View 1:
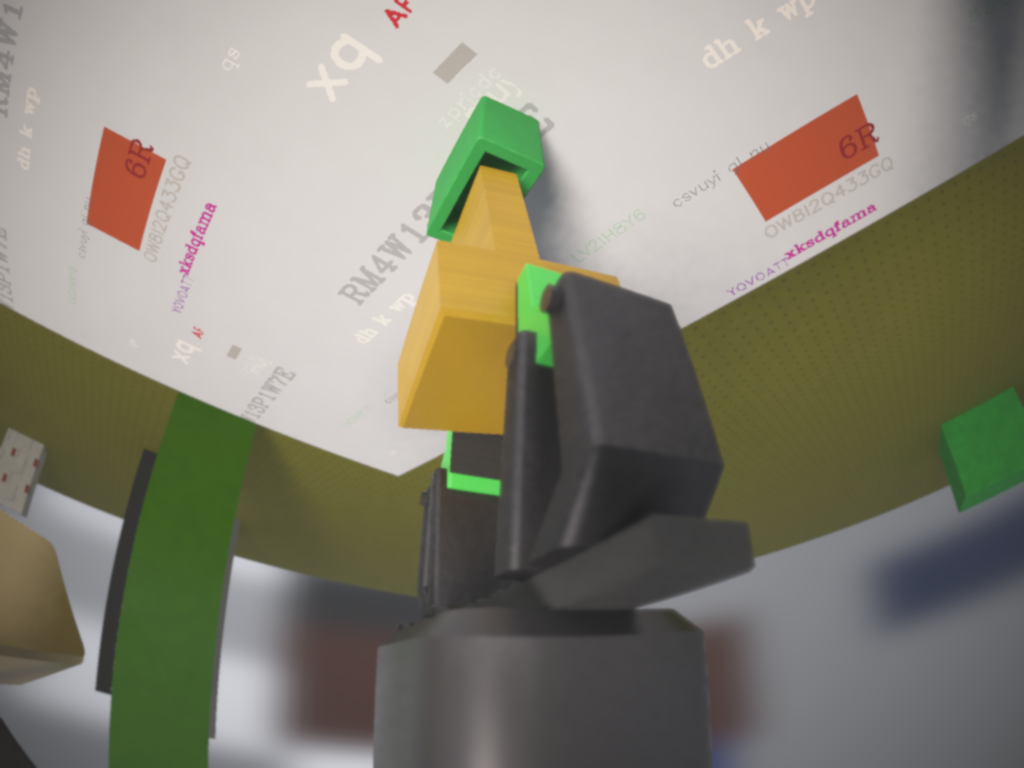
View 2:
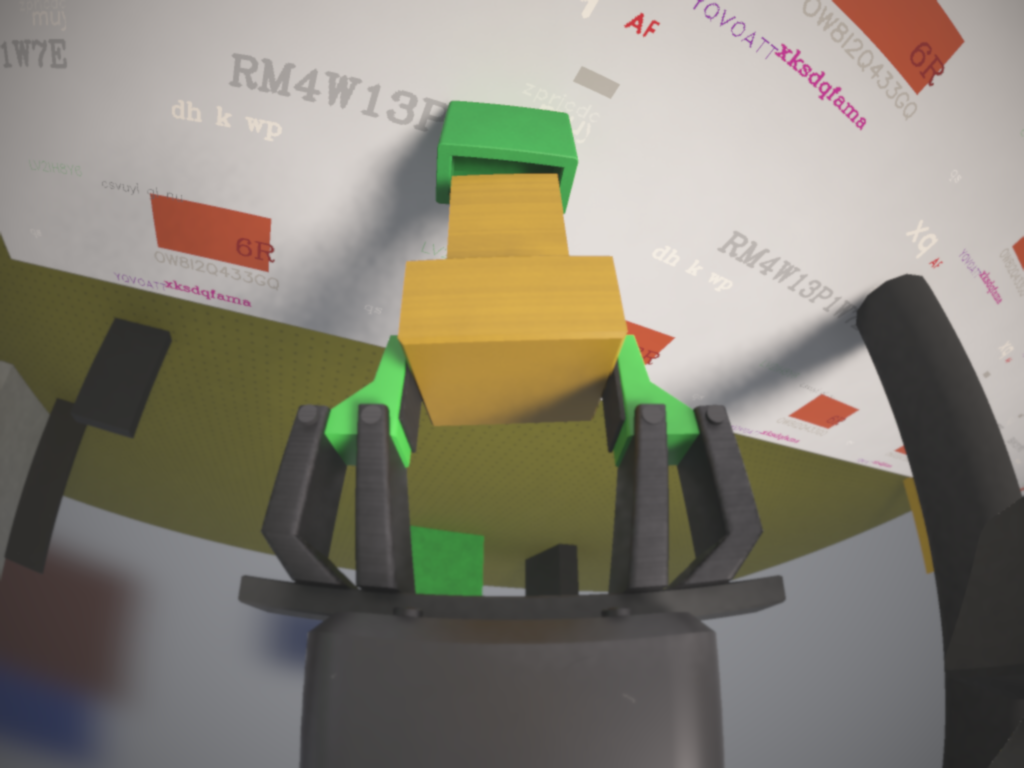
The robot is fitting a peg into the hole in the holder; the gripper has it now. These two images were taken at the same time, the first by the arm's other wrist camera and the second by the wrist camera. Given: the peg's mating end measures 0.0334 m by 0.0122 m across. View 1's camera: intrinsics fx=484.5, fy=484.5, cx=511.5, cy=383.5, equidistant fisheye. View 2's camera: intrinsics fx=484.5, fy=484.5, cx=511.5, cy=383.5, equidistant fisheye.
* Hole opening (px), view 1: [482, 201]
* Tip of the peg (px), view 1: [481, 209]
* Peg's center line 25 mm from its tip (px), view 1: [489, 257]
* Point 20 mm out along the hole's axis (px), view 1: [480, 237]
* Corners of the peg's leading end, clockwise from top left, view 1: [480, 165], [516, 174], [483, 249], [450, 243]
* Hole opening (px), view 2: [504, 180]
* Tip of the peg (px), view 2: [504, 188]
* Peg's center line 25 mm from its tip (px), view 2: [507, 243]
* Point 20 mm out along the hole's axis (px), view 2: [503, 215]
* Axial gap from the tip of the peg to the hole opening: 5.1 mm
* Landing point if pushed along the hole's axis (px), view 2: [504, 180]
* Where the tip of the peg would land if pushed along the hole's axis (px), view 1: [482, 201]

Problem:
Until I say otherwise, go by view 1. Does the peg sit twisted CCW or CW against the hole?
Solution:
It sits twisted 7° CCW.

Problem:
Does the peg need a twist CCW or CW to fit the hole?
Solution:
It needs a 7° twist CW.

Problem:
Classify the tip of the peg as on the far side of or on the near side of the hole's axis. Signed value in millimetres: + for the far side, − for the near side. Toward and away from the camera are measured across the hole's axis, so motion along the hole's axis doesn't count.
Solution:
-0.1

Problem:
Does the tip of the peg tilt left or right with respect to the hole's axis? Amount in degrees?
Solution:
7° left

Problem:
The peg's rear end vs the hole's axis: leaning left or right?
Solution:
Right
